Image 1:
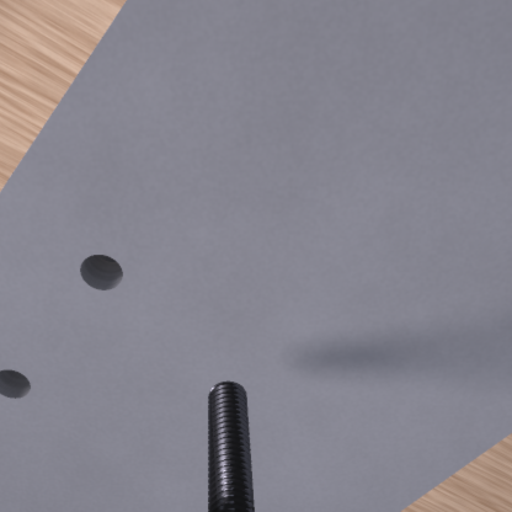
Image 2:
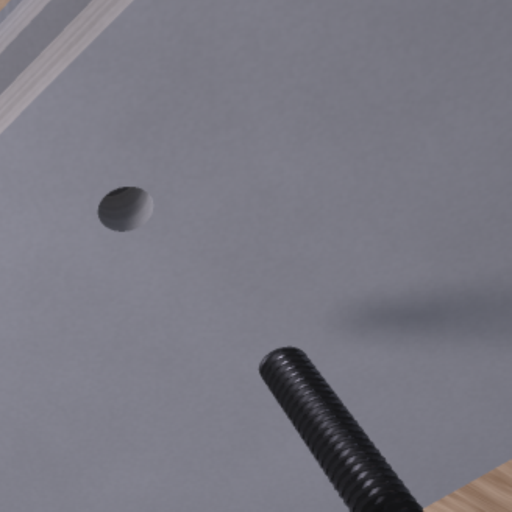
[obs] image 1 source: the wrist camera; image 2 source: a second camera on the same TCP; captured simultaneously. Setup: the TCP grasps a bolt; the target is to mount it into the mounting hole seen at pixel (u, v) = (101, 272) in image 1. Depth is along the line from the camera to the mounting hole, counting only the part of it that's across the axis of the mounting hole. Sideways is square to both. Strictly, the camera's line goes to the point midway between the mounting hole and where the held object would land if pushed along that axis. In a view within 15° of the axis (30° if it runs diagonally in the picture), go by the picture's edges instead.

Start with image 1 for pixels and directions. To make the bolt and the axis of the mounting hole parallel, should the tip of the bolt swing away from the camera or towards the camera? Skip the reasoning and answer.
towards
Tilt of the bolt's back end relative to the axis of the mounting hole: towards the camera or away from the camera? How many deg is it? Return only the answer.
2° towards
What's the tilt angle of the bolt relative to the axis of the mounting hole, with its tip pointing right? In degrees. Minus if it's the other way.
-4
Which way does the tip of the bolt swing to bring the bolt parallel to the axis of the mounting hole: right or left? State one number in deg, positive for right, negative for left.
4
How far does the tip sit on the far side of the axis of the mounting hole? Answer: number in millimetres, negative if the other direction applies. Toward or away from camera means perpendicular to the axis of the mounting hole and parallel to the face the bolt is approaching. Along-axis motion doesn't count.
12.0
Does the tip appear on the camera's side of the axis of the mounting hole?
no
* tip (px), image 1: [227, 394]
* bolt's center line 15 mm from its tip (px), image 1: [230, 474]
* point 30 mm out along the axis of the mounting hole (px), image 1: [41, 422]
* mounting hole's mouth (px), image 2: [125, 209]
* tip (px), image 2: [282, 363]
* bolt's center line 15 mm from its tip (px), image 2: [353, 465]
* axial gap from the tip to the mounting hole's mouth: 7.6 mm
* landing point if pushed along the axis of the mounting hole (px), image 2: [257, 321]
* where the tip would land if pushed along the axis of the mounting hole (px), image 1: [230, 361]
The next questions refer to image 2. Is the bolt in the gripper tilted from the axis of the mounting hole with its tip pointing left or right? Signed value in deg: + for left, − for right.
4
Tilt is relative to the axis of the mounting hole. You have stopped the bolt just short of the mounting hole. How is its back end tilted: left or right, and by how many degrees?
Right, 4°
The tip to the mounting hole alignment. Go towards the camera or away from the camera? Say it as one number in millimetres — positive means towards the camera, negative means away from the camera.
24.5
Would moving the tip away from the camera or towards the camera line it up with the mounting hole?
towards
